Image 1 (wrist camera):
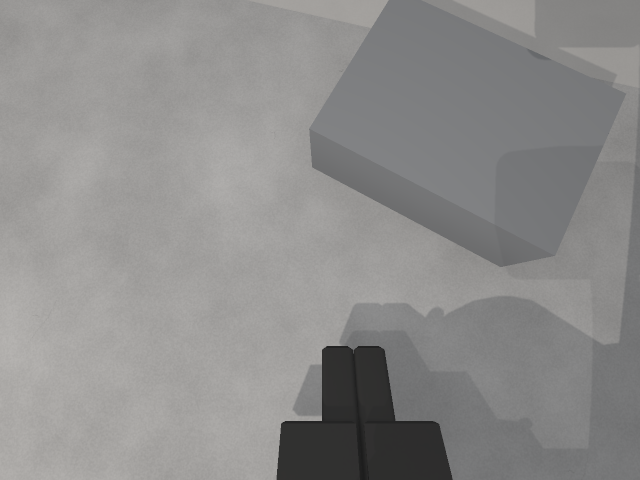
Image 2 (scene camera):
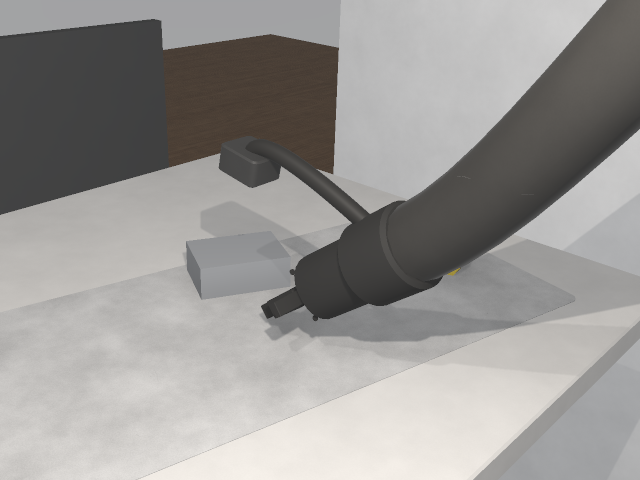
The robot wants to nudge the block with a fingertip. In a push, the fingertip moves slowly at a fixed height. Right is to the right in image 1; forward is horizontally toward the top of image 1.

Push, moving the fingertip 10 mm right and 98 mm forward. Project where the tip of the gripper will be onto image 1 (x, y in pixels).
(373, 95)

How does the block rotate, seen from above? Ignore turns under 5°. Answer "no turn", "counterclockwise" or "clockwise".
clockwise
